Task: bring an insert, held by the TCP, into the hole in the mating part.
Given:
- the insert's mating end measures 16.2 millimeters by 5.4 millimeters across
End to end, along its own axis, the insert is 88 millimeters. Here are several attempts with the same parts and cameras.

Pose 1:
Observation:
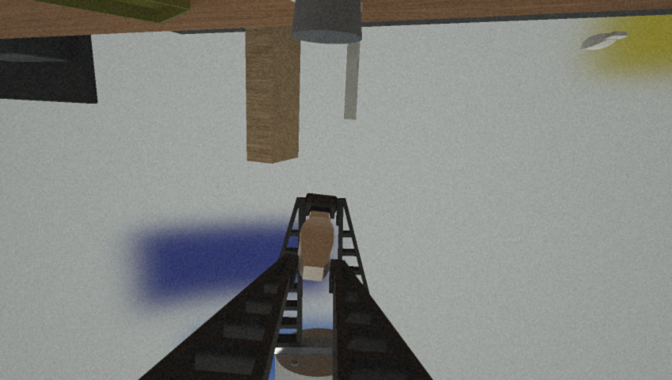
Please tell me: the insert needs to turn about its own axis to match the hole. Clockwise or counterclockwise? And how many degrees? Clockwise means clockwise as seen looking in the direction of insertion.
0°
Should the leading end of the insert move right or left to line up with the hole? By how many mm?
0.0 mm
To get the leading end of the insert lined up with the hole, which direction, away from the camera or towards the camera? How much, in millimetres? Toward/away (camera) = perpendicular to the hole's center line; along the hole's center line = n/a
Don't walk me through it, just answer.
0.0 mm
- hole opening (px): (320, 210)
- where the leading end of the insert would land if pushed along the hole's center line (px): (320, 210)

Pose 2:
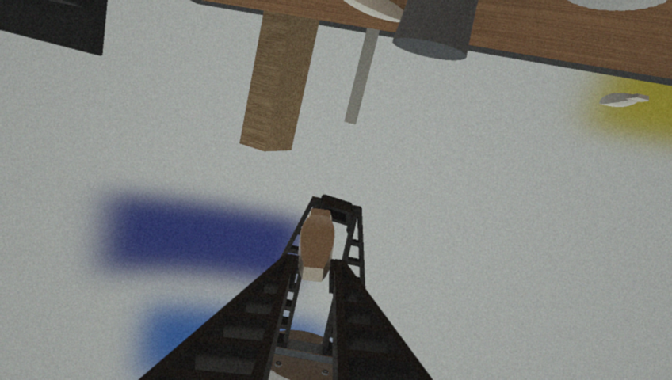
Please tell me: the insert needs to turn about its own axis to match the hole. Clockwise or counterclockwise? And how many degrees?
clockwise, 11°
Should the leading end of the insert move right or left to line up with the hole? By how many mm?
right, 10.3 mm
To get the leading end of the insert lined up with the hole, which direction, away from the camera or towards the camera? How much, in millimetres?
away, 2.5 mm
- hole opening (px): (335, 215)
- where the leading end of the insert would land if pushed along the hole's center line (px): (320, 211)

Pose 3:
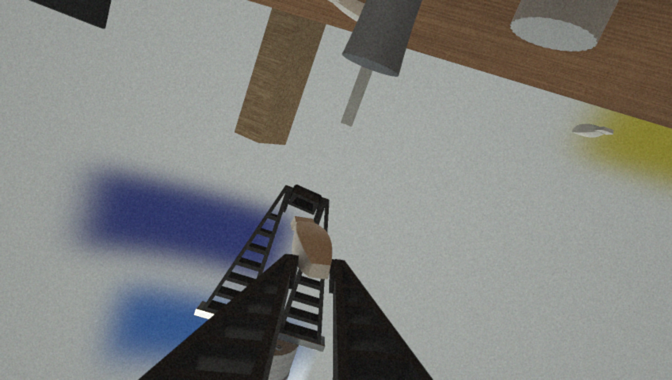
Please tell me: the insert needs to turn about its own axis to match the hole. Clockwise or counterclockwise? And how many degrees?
clockwise, 14°
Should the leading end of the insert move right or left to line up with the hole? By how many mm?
left, 2.5 mm
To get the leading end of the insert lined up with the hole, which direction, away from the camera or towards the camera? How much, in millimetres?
towards, 3.7 mm
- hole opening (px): (303, 203)
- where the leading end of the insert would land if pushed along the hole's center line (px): (305, 209)
